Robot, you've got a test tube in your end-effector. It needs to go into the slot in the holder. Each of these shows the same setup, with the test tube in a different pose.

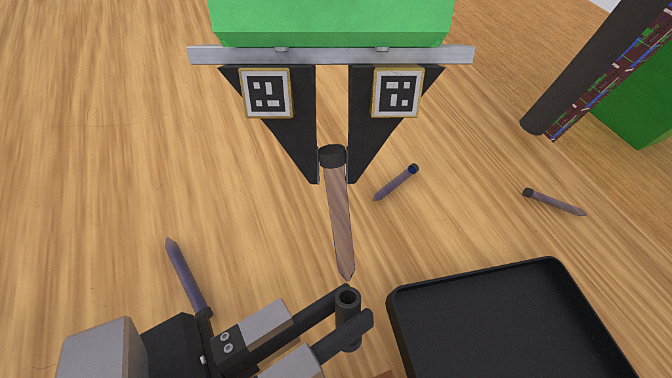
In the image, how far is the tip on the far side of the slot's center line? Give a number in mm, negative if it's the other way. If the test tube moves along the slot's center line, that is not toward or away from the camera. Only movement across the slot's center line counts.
-2
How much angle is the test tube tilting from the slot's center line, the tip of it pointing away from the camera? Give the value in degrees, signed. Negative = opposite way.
0

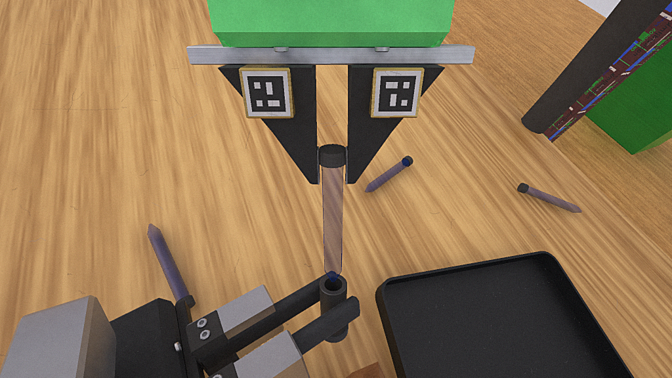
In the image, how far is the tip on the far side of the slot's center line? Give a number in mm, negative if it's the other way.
0
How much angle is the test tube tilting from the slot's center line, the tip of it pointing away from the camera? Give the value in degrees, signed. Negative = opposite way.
0

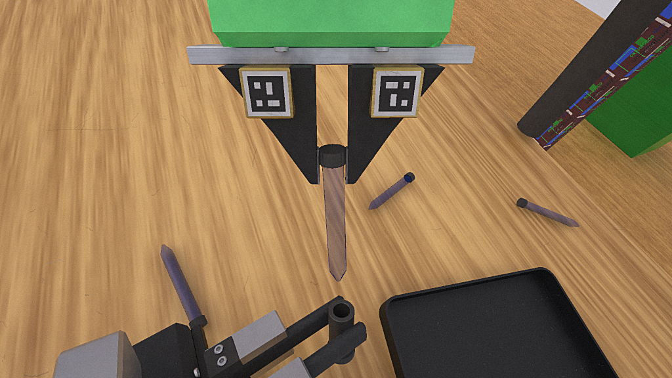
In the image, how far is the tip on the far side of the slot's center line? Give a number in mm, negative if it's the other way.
1
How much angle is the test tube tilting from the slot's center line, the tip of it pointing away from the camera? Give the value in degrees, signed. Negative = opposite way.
0
